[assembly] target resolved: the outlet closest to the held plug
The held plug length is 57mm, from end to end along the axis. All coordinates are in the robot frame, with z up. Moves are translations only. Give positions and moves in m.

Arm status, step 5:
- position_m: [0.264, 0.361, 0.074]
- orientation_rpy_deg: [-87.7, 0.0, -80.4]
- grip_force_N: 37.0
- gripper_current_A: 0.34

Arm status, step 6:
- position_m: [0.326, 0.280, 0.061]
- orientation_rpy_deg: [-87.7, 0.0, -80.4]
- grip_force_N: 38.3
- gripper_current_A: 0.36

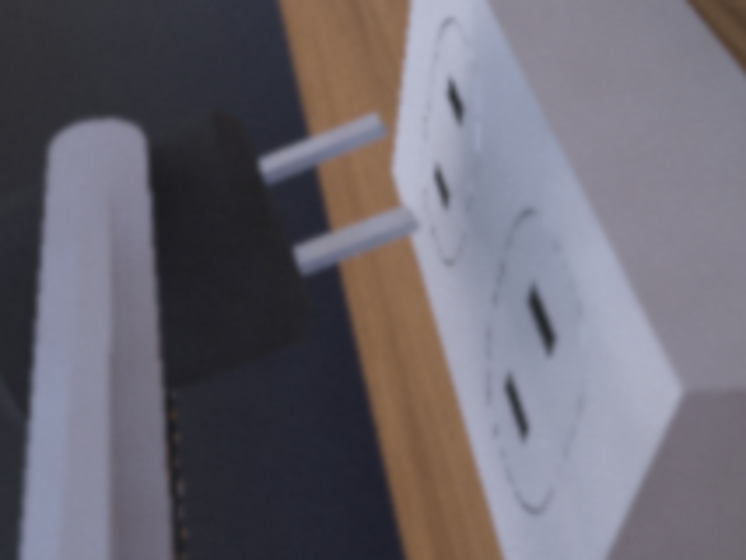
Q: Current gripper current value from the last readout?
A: 0.36 A
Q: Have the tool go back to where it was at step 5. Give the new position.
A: [0.264, 0.361, 0.074]
